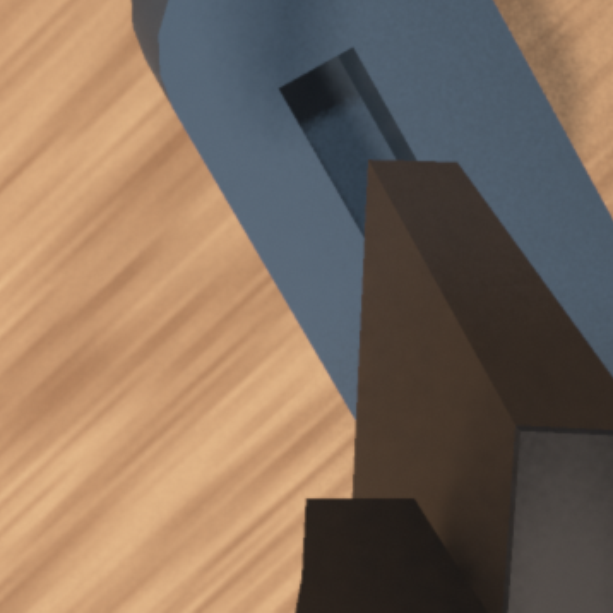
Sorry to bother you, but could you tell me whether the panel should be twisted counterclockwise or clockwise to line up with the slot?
Counterclockwise
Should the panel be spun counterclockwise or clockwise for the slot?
Counterclockwise
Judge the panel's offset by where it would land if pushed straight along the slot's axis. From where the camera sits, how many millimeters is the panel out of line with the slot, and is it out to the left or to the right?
11 mm, to the left
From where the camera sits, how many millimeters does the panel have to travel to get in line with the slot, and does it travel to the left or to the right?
11 mm, to the right
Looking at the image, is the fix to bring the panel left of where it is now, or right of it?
The fix is to bring it right.
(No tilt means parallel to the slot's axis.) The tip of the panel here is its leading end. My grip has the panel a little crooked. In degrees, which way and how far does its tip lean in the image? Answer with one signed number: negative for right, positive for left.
-5°
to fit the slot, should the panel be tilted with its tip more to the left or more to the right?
left
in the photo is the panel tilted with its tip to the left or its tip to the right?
right
